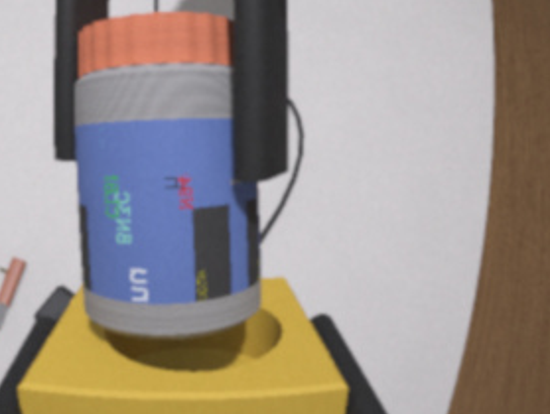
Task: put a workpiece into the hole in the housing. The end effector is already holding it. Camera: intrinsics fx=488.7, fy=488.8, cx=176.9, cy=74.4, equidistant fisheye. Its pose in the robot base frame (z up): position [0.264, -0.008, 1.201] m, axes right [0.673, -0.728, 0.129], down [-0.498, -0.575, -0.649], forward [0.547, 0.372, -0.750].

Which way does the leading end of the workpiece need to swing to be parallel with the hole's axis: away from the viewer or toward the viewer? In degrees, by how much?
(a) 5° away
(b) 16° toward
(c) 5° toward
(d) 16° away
a
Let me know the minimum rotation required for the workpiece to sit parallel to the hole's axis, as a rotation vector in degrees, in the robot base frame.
[4, -3, -1]
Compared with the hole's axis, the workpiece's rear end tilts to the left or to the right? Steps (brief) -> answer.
Leading end at (173, 309)
50 mm back along its center line: (165, 131)
If it were straight, that would be at (171, 131)
The difference has a component of 5.9 px to the left
At about 3.77 px/mm, that's 5.9 / 3.77 = 1.6 mm
Its rear end leans asin(1.6 / 50) = 2° that way, so its leading end points to the right
=> Left
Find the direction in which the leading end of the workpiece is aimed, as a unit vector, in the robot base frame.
[-0.55, -0.65, -0.52]
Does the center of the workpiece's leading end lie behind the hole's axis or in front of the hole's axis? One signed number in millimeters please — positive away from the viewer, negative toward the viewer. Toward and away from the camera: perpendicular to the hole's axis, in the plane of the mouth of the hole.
-1.1
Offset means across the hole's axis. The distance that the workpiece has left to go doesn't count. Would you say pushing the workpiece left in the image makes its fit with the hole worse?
Yes
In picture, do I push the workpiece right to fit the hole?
Yes
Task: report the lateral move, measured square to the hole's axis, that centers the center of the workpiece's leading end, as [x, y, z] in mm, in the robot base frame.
[4.3, -3.7, 0.0]
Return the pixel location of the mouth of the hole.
(193, 328)
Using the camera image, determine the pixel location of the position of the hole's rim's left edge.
(105, 326)
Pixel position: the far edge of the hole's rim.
(191, 295)
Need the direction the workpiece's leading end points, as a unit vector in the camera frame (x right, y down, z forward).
[0.04, 0.99, -0.15]
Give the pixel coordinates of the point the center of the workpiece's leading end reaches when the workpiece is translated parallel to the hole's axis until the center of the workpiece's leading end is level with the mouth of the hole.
(173, 329)
